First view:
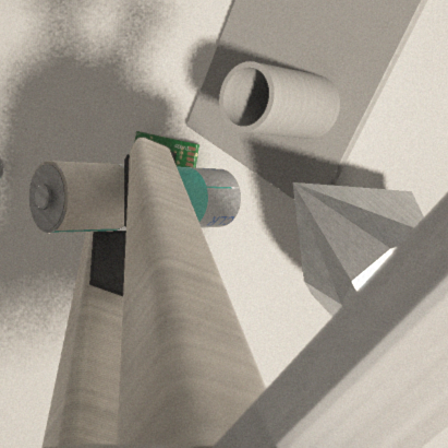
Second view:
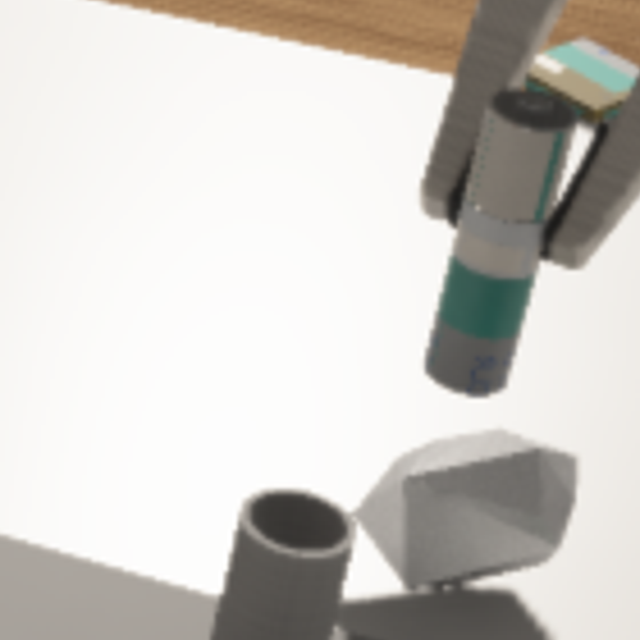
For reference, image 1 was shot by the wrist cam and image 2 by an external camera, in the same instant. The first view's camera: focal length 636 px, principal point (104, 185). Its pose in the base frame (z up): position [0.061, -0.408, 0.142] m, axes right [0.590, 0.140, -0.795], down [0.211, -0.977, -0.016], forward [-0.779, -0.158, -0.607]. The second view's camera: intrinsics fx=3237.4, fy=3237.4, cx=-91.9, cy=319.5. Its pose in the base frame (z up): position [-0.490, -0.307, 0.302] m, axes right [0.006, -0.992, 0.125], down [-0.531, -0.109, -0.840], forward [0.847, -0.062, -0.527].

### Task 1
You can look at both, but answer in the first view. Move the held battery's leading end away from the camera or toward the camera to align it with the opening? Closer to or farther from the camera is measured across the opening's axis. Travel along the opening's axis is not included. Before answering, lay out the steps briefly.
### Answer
The first view: tip at (219, 197), opening at (245, 97)
The second view: tip at (464, 374), opening at (298, 521)
Let g be the gap along the axis, d the offset away from the first view's camera, and s the offset downward in the first view
s ≈ 26.7 mm
In the first view it looks 1.8 mm out along the axis: 0.66 g + 0.75 d - 0.08 s = 1.8
In the second view it looks 29.7 mm out along the axis: 0.83 g - 0.53 d + 0.18 s = 29.7
Solving: g = 21.3 mm, d = -13.5 mm
Answer: Away

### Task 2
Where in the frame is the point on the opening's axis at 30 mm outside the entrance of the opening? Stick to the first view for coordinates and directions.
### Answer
(166, 84)

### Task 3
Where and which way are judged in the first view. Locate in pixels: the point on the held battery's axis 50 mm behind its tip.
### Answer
(46, 196)

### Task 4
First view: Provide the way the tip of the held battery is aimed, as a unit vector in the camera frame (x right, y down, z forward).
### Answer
[0.79, 0.02, 0.61]

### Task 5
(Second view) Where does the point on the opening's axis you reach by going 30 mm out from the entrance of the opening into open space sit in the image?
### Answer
(333, 367)

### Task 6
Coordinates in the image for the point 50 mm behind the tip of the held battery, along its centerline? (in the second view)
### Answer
(533, 108)

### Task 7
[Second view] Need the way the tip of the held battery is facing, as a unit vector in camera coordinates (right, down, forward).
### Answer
[-0.12, 0.84, 0.53]

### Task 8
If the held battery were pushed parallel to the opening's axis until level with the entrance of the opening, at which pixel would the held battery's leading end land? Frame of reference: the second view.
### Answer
(437, 481)

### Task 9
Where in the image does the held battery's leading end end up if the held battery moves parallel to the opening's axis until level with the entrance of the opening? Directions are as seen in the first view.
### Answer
(274, 198)

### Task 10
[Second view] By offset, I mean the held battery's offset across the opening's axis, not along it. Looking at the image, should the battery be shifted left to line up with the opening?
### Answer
Yes

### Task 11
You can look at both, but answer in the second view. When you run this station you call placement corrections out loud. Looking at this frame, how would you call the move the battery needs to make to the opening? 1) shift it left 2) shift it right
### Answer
1
